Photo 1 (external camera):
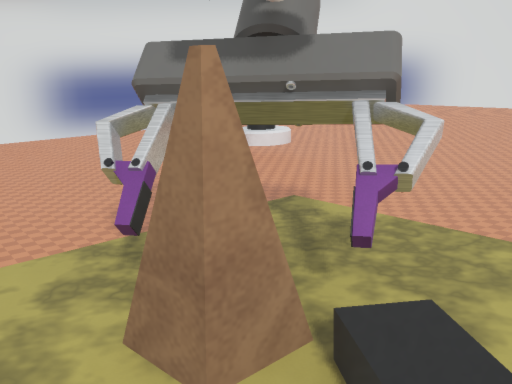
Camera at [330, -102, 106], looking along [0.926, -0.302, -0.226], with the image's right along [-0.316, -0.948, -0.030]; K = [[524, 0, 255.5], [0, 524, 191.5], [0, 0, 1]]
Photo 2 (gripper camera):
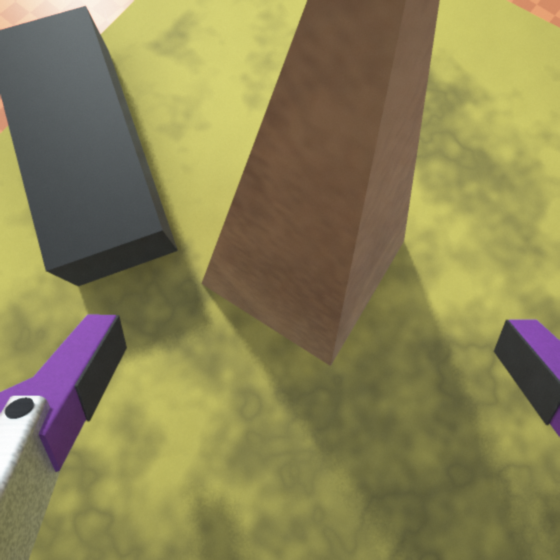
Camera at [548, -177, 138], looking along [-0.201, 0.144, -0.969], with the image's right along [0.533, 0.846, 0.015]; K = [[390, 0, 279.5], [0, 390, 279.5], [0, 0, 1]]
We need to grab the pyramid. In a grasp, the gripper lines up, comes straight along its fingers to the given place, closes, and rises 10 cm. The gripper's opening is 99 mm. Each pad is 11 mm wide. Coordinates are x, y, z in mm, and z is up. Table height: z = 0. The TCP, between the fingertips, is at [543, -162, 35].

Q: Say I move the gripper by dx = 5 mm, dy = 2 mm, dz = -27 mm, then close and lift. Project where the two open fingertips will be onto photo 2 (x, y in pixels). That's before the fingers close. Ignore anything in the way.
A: [167, 351] and [467, 354]

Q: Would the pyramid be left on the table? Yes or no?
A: Yes
